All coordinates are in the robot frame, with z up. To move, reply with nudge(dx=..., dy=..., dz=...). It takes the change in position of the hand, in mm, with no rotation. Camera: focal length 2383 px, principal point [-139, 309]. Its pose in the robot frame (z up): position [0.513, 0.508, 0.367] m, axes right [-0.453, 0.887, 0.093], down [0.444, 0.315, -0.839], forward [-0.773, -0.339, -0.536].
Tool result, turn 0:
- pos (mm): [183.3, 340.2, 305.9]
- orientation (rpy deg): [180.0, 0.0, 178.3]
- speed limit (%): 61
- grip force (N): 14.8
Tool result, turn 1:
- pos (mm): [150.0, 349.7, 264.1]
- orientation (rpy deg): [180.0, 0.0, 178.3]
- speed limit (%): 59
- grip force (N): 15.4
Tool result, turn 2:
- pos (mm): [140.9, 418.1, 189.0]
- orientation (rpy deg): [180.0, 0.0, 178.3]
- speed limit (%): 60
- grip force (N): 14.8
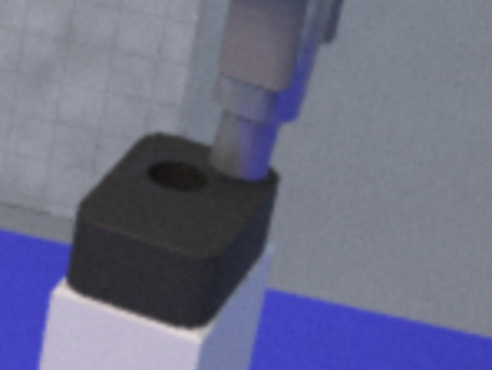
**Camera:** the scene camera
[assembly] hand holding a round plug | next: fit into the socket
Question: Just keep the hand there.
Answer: nudge(dx=0.0, dy=0.0, dz=0.0)
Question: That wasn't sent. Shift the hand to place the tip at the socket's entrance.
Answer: nudge(dx=4.9, dy=-9.0, dz=-1.4)
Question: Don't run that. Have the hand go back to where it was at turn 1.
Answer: nudge(dx=9.1, dy=-68.4, dz=75.1)
